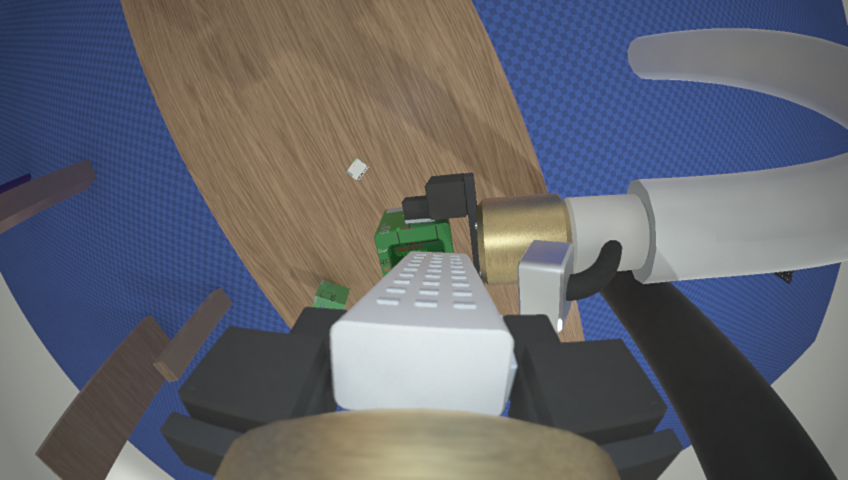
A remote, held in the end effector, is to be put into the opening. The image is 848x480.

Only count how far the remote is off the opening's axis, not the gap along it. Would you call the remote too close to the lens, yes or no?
Yes
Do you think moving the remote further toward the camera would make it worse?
Yes
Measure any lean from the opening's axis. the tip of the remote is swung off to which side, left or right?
right
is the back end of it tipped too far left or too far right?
left
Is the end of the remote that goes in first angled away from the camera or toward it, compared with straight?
away
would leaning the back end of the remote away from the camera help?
yes
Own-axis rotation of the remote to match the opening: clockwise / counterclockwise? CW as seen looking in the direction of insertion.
counterclockwise
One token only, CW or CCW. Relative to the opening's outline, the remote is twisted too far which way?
CW
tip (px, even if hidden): [437, 269]
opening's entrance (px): [416, 257]
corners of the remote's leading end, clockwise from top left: [408, 252], [468, 254], [466, 287], [407, 284]
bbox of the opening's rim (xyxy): [386, 238, 447, 276]
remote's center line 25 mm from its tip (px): [436, 277]
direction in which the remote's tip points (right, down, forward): [0.07, -0.07, 1.00]
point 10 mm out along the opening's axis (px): [416, 264]
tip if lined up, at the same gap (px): [414, 283]
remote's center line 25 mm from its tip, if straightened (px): [438, 293]
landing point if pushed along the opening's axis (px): [436, 245]
